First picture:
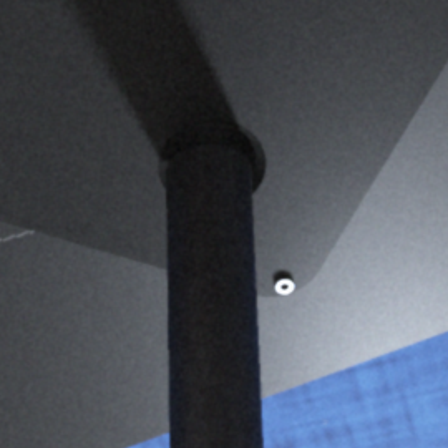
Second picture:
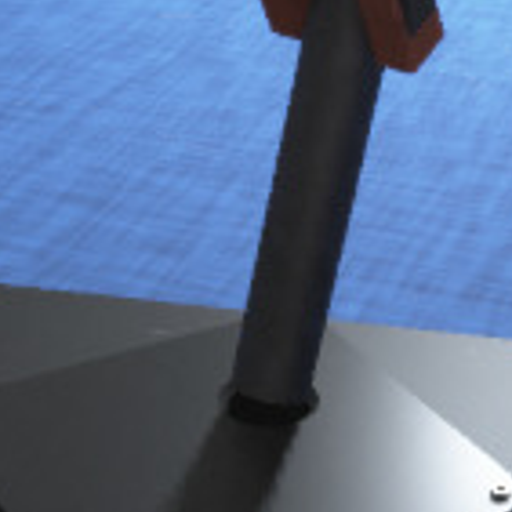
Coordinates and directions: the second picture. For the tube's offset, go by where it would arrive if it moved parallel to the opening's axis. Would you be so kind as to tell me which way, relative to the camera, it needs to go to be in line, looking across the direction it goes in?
Away from the camera
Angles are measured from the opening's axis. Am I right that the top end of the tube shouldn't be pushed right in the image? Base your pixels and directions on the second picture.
Yes
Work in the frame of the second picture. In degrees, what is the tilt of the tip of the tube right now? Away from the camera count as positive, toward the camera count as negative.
-15°
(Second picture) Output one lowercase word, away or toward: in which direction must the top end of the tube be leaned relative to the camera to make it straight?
toward
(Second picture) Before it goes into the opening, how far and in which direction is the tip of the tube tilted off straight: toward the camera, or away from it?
15° toward the camera
